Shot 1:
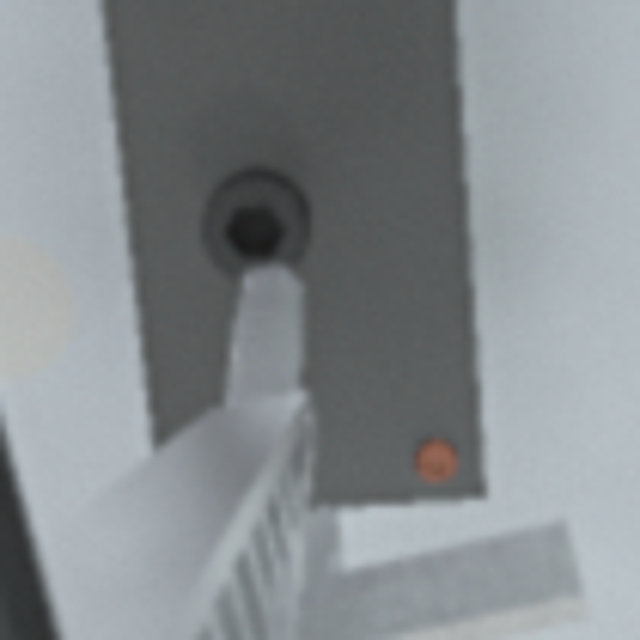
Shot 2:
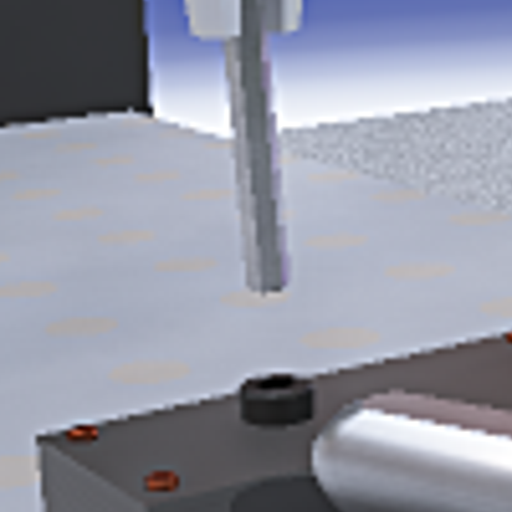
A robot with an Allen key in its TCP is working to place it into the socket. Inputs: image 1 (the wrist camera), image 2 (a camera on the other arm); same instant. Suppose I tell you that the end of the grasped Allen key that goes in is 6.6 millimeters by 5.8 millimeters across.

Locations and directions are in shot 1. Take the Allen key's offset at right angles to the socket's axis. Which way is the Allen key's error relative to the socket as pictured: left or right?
Right
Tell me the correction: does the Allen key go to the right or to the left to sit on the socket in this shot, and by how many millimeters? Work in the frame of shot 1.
To the left, 3.1 millimeters
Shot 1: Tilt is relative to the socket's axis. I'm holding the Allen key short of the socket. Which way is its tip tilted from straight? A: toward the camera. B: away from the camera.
A
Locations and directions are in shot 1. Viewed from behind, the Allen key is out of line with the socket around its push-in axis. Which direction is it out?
Counterclockwise
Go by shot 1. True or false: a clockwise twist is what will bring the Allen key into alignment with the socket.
True
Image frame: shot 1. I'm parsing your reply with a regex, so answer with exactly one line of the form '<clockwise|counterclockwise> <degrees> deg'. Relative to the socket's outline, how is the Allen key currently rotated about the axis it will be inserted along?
counterclockwise 10 deg
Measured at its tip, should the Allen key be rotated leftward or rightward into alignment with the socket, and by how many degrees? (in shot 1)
Rightward, 3°
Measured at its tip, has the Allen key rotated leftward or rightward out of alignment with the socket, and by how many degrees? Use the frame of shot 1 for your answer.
Leftward, 3°
